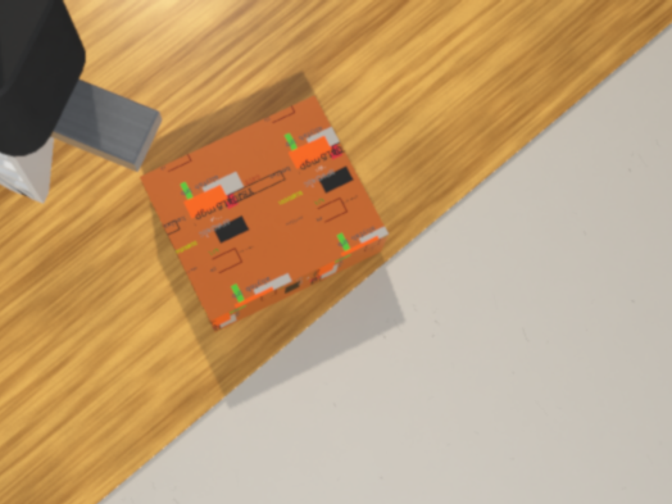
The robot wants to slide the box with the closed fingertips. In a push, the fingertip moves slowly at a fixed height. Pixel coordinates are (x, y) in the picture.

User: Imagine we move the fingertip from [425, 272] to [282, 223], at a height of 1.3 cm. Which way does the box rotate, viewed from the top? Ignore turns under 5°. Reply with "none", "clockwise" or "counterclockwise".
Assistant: counterclockwise
